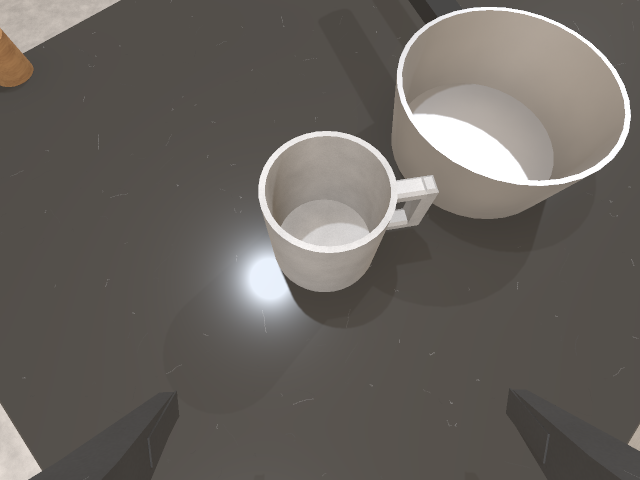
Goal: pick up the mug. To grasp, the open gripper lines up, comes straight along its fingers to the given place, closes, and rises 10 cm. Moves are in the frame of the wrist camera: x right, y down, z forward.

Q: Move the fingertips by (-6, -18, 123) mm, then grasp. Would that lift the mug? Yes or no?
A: No

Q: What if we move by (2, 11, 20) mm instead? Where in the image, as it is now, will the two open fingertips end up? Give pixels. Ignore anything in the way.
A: (204, 407) and (486, 405)

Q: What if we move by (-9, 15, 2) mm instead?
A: (152, 444) and (476, 441)
